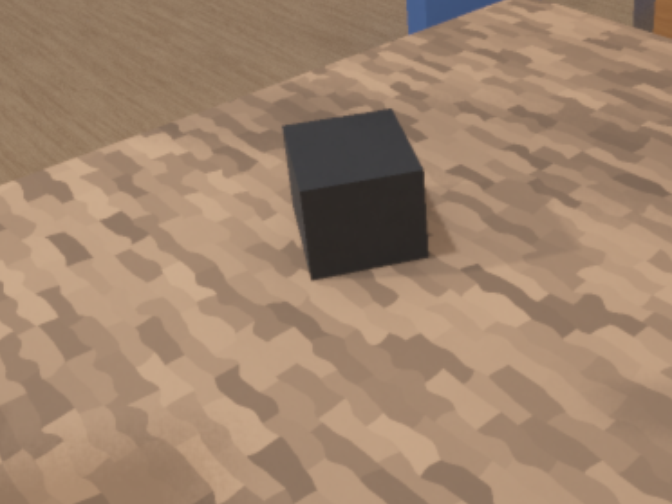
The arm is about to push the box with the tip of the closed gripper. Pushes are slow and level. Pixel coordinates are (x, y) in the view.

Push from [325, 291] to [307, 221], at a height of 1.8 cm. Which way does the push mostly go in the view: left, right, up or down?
up

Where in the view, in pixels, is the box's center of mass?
[353, 190]

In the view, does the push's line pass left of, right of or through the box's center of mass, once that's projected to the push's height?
Left of it

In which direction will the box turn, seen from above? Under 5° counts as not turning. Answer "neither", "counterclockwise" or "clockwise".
clockwise
